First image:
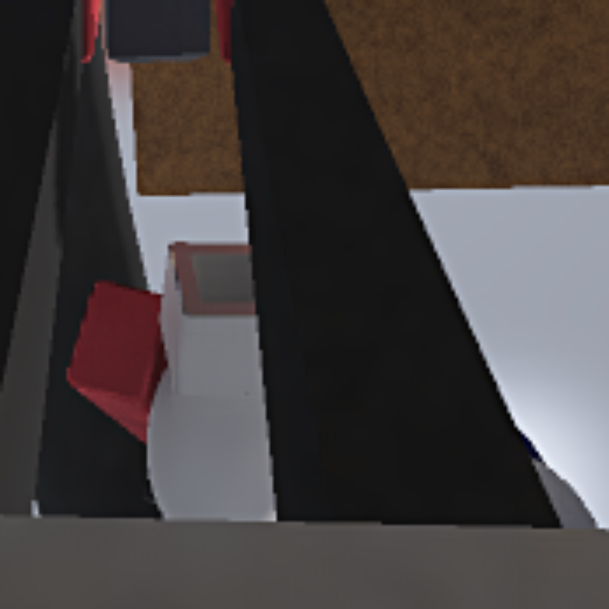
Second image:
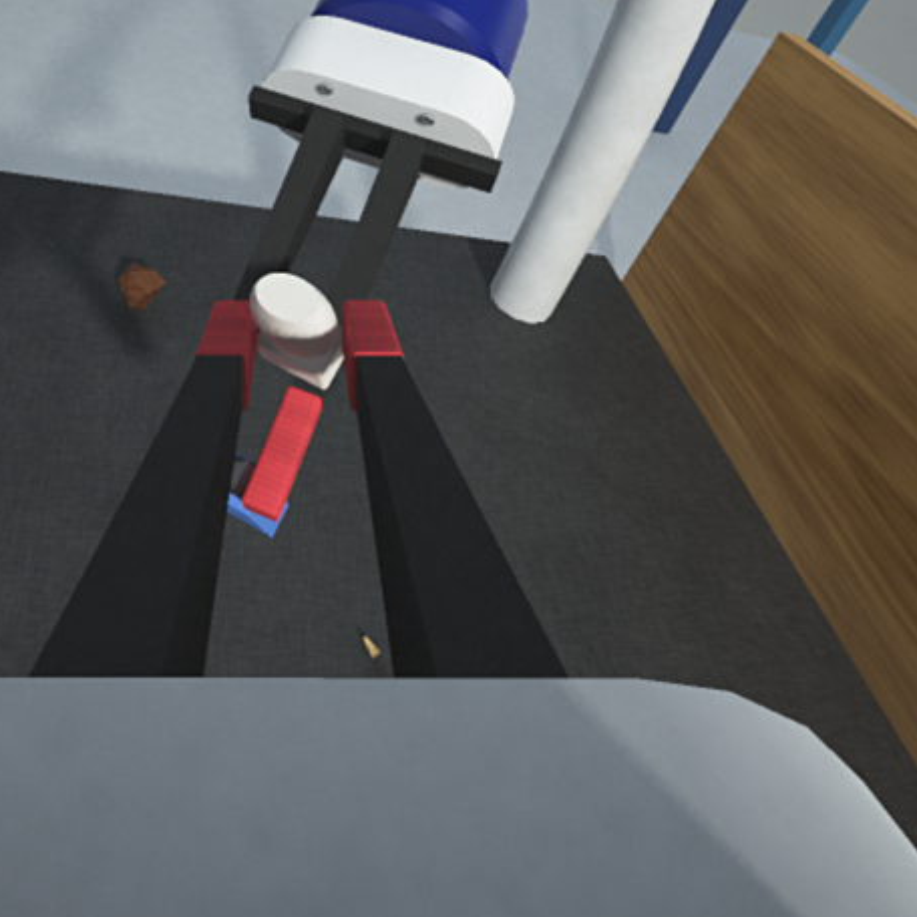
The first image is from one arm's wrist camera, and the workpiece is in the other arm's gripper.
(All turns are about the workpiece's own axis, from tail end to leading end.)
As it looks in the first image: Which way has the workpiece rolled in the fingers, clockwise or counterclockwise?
counterclockwise

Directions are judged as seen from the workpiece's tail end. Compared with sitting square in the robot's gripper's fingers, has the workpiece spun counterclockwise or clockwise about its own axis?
clockwise

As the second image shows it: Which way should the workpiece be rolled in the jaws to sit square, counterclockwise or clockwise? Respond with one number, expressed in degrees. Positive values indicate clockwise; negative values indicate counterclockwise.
-30

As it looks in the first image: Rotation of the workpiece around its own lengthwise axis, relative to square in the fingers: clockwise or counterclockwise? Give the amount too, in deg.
counterclockwise, 30 degrees

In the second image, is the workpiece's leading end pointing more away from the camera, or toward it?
away
